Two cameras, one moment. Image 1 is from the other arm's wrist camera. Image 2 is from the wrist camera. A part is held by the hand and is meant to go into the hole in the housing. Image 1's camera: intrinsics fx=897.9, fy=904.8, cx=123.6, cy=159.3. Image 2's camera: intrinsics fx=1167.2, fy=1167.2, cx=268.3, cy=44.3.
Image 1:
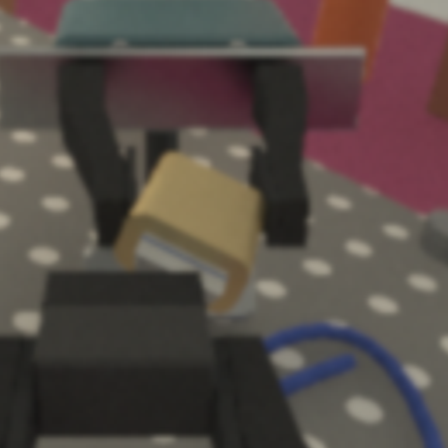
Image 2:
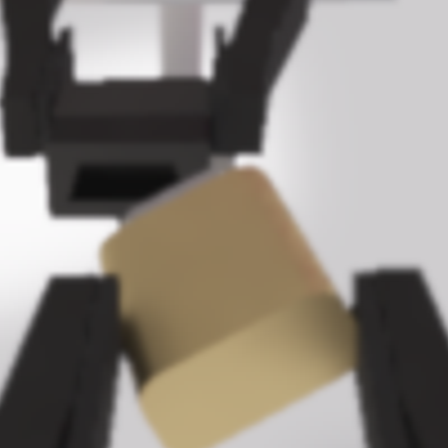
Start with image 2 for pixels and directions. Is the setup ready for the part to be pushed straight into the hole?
No. Swing the part's rear end 15 degrees left, pivoting on its tip. Turn it 23 degrees clockwise, as seen from its rear end. Move the part 7.7 mm left and 5.0 mm farther from the camera. Then guide it straight in.
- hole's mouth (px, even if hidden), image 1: (124, 306)
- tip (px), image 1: (171, 286)
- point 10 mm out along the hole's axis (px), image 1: (124, 275)
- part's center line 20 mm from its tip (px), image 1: (192, 234)
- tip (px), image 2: (179, 203)
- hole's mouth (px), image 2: (127, 182)
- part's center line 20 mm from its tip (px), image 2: (215, 286)
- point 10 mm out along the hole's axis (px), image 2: (121, 218)
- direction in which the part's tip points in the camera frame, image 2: [-0.28, -0.38, 0.88]
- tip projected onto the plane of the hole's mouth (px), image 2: (183, 158)
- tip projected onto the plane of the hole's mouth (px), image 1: (175, 327)
